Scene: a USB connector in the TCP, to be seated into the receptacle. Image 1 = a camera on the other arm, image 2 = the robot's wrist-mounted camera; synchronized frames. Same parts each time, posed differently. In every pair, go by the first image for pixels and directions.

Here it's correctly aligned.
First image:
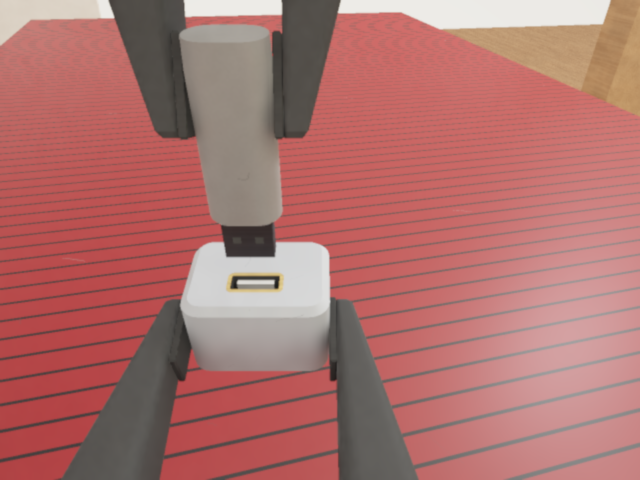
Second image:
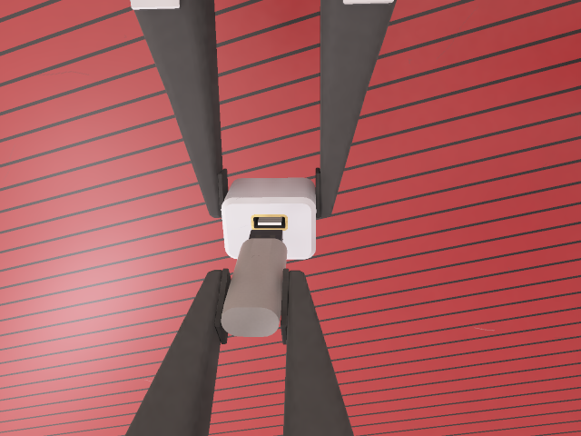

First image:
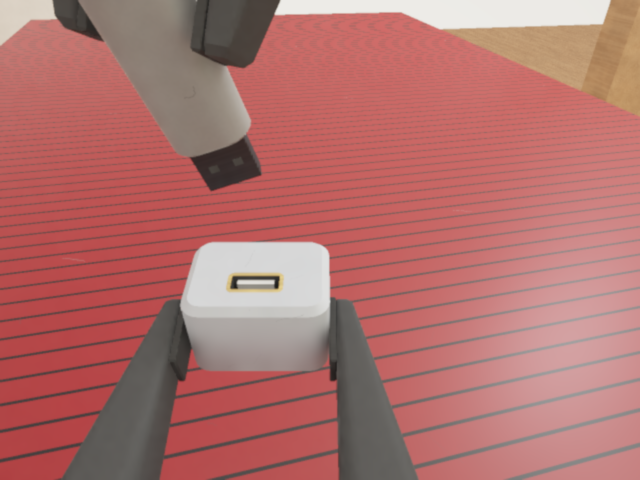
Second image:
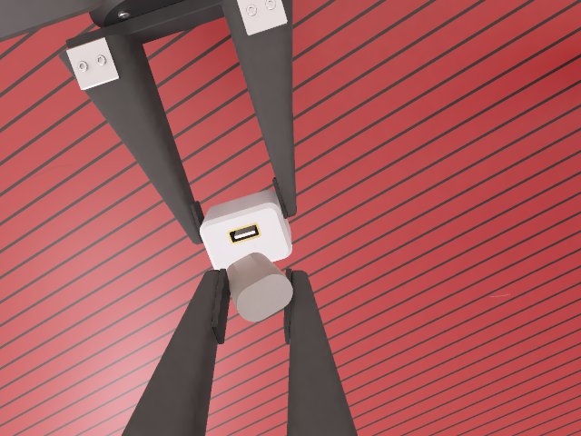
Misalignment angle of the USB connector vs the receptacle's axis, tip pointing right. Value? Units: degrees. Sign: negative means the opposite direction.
16
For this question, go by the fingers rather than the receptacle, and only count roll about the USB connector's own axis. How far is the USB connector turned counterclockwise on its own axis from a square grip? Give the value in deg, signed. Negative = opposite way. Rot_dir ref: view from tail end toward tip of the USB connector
27
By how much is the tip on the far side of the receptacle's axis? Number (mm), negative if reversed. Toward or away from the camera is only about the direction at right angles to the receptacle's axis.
1.6
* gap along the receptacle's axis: 31.5 mm

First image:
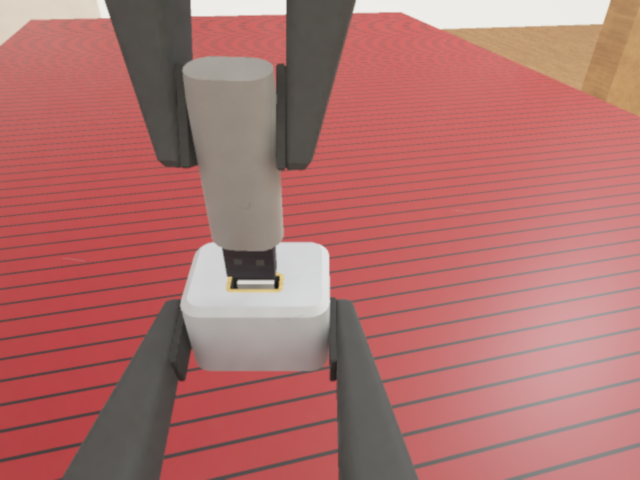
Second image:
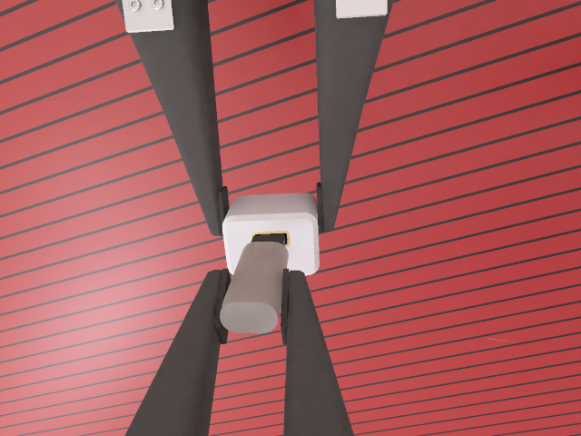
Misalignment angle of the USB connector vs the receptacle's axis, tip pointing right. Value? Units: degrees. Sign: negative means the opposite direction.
0
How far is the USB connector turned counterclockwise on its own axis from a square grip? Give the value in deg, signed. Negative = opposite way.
0
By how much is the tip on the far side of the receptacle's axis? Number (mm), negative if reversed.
-2.5
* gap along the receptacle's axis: 6.3 mm

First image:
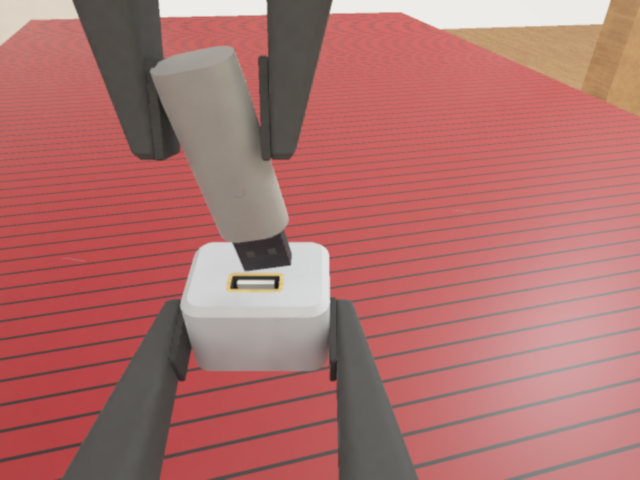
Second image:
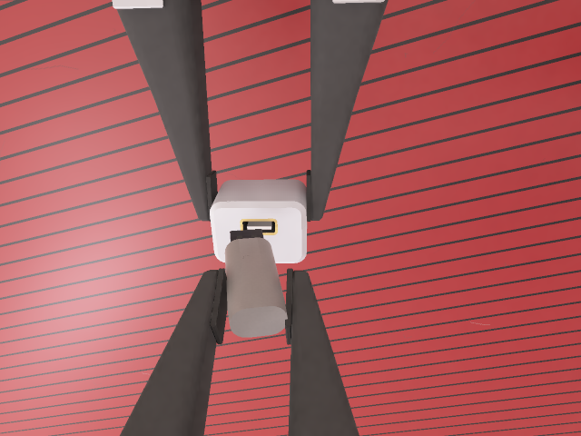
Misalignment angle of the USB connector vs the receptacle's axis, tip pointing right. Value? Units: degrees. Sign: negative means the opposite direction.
11
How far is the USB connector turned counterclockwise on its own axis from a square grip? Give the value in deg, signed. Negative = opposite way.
-1
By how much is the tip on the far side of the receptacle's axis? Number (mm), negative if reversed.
-1.2
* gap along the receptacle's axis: 7.4 mm

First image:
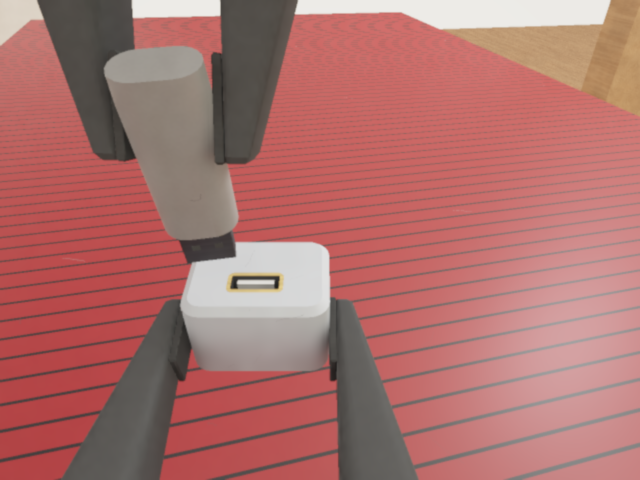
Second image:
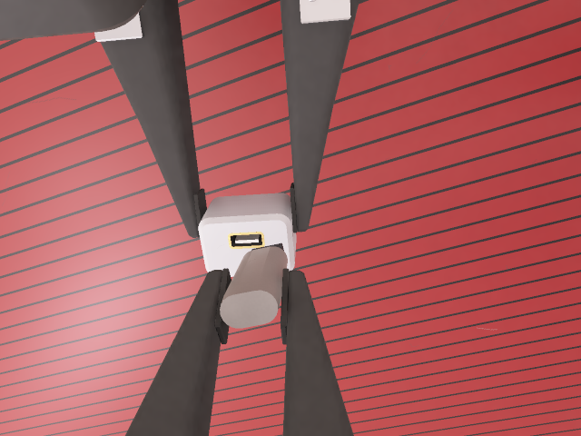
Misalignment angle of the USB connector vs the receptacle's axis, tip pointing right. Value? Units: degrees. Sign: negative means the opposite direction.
3
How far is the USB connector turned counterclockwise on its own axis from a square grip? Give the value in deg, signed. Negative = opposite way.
12
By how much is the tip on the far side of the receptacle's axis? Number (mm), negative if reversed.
2.4
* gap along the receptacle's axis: 10.0 mm

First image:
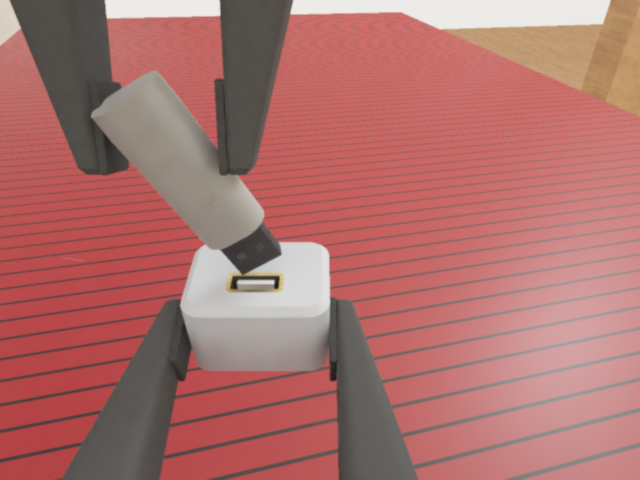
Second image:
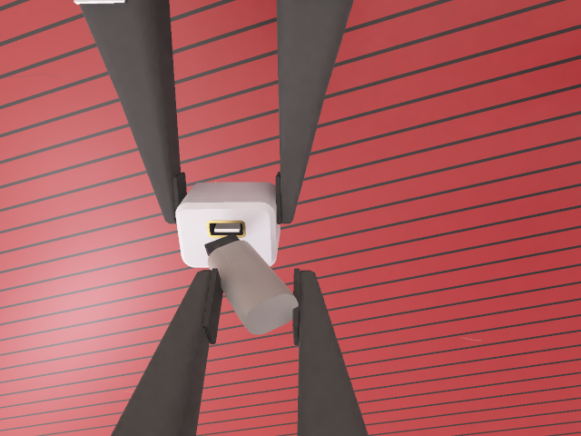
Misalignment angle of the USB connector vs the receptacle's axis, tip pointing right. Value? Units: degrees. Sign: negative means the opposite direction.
26
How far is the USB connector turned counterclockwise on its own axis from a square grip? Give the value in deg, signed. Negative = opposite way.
11
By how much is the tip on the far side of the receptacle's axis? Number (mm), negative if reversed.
3.7
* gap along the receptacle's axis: 4.1 mm
